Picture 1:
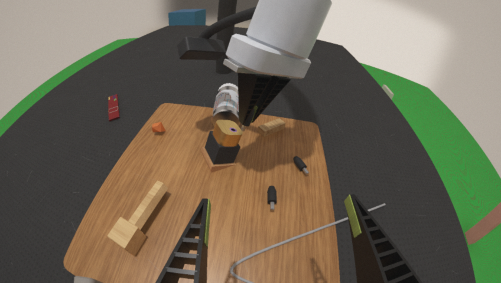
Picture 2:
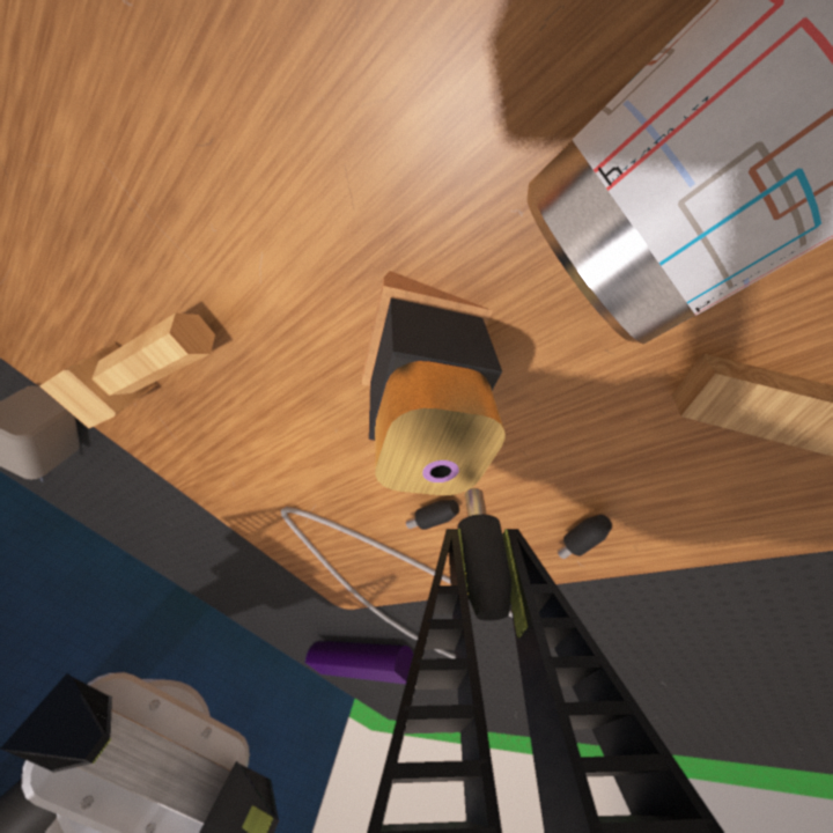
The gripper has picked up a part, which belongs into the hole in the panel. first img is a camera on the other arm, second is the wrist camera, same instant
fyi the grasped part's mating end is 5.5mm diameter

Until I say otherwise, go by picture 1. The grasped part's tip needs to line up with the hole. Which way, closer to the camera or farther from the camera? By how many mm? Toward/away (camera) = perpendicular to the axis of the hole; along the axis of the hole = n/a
4 mm closer
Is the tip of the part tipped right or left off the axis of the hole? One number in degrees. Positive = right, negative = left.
2
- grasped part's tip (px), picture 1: [242, 130]
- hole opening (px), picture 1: [233, 129]
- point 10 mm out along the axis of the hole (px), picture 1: [235, 123]
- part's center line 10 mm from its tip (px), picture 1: [245, 124]
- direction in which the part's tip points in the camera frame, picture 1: [-0.34, 0.78, 0.53]
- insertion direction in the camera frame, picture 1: [-0.37, 0.79, 0.50]
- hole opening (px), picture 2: [440, 471]
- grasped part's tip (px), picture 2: [473, 491]
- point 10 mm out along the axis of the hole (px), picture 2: [445, 502]
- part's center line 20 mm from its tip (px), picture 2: [483, 556]
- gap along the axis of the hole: 2 mm
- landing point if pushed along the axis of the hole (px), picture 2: [472, 485]
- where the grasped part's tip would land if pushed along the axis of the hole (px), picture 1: [242, 132]
